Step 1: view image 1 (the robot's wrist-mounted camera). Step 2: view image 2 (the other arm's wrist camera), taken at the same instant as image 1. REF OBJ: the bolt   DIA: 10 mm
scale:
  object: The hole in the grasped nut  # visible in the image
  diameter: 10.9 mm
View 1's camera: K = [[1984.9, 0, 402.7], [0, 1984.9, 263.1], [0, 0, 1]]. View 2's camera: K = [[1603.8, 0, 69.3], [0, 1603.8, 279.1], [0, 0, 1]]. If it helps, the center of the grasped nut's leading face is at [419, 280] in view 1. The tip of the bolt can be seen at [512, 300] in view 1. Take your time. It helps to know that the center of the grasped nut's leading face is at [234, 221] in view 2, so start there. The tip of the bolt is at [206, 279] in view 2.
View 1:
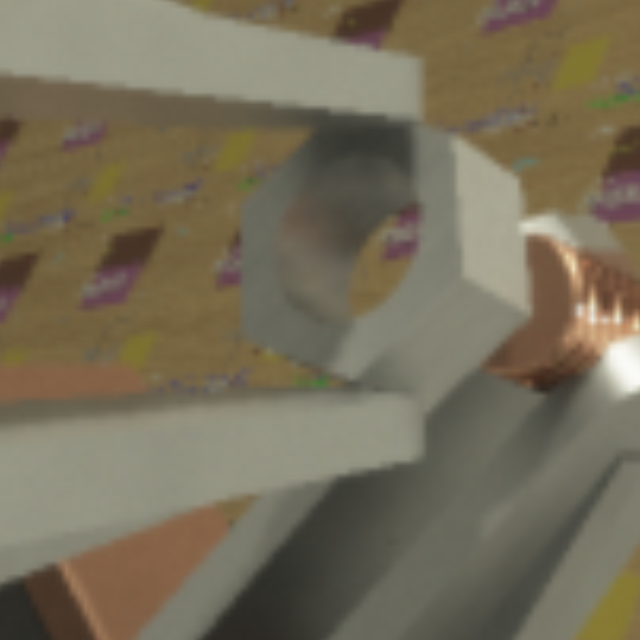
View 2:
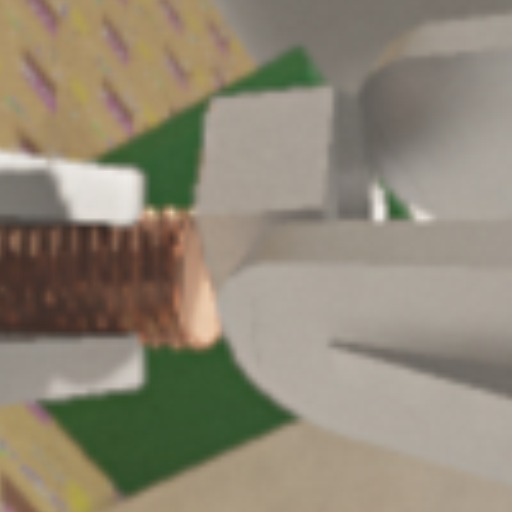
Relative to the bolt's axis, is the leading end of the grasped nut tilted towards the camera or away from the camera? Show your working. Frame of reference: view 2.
Leading end at [234, 221]
10 mm back along its center line: [378, 211]
If it were straight, that would be at [377, 218]
The difference has a component of 1.7 px away from the camera
At about 3.83 px/mm, that's 1.7 / 3.83 = 0.4 mm
Its back end leans asin(0.4 / 10) = 2° that way, so its leading end points towards the camera
Final answer: towards

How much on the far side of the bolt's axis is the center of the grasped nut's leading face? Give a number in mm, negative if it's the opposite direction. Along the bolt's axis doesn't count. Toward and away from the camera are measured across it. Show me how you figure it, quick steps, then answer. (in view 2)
View 2: leading end at [234, 221], bolt at [206, 279]
View 1: leading end at [419, 280], bolt at [512, 300]
Let g be the gap along the axis, d the offset away from view 2's camera, and s the offset downward in view 2
s ≈ -4.1 mm
In view 2 it looks 2.0 mm out along the axis: 0.94 g + 0.35 d + 0.01 s = 2.0
In view 1 it looks 1.3 mm across the axis (down is positive): -0.92 d + 0.39 s = 1.3
Solving: g = 3.3 mm, d = -3.2 mm
Final answer: -3.2

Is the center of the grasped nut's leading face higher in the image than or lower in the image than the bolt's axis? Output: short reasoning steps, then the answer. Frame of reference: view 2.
Leading end at [234, 221], bolt at [206, 279]
Gap along the axis ≈ 3.3 mm
Pushed straight on, it lands at [190, 221]
Its miss has a component of 57.6 px up in the image
Scale that way ≈ 14.08 px/mm
Offset = 57.6 / 14.08 = 4.1 mm
Final answer: higher
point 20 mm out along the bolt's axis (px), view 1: [335, 219]
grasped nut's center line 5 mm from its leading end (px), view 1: [377, 255]
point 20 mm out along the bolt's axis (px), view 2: [488, 279]
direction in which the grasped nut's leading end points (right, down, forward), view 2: [-0.92, 0.05, 0.39]
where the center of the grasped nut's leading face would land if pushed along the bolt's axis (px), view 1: [446, 291]
